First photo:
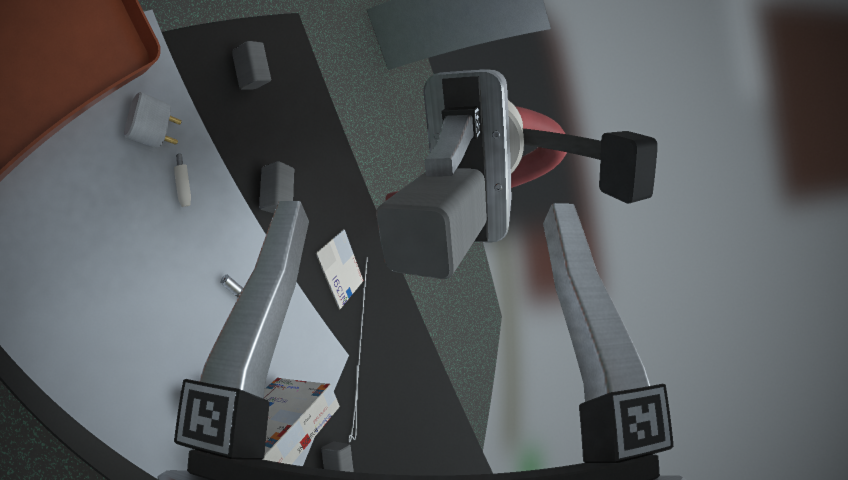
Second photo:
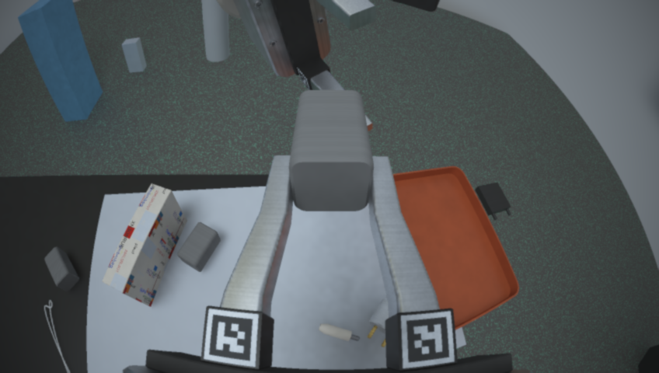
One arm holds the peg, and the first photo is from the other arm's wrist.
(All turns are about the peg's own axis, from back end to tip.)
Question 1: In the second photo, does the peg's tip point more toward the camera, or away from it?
Away

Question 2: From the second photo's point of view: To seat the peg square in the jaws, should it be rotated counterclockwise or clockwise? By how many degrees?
0 degrees
